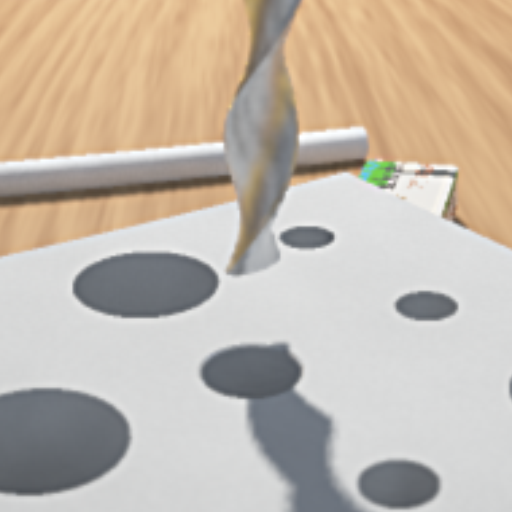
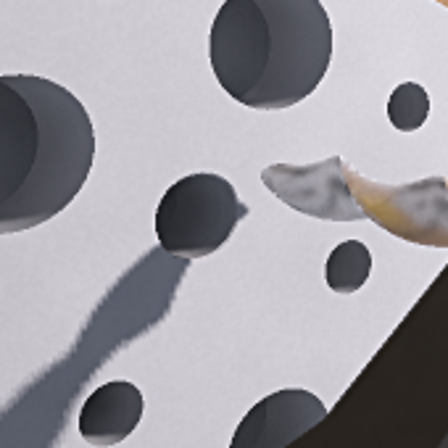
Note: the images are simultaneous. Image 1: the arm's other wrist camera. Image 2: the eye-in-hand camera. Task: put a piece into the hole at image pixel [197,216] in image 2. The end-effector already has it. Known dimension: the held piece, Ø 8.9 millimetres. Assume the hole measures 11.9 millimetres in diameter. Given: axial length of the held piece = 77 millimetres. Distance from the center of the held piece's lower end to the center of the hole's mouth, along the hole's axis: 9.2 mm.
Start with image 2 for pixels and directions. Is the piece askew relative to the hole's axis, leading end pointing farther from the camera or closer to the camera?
Closer
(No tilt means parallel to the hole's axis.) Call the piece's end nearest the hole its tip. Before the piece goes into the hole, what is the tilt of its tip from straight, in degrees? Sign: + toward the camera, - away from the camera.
+2.4°
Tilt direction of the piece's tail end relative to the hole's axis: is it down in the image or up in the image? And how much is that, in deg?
Down, 3.7 degrees
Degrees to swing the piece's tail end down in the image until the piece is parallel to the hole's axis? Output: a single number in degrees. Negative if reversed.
-3.7
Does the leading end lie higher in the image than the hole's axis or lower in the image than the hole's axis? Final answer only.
Higher
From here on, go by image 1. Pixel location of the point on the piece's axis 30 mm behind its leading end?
(267, 26)
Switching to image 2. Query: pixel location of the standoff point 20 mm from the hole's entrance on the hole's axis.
(270, 227)
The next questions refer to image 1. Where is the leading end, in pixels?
(253, 263)
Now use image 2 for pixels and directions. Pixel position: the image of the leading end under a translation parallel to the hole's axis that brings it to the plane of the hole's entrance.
(255, 173)
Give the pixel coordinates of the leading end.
(288, 177)
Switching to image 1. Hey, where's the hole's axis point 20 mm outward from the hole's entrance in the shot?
(246, 215)
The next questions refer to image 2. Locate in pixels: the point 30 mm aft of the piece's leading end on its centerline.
(416, 206)
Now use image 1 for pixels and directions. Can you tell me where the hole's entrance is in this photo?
(251, 370)
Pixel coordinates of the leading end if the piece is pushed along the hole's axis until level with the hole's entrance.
(254, 328)
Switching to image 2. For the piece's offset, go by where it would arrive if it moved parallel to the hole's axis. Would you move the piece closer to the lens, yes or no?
Yes
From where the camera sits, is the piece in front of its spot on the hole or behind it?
behind
